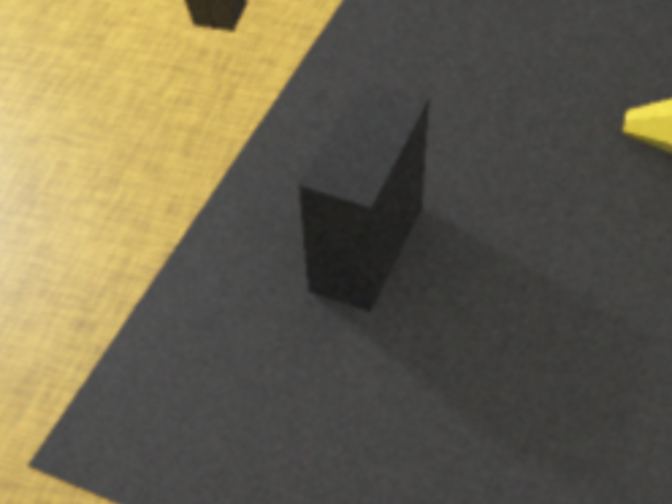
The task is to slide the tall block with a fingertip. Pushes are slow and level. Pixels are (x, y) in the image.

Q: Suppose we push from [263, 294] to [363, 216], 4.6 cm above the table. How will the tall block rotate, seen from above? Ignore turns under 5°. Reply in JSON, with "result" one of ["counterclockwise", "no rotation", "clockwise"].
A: {"result": "counterclockwise"}
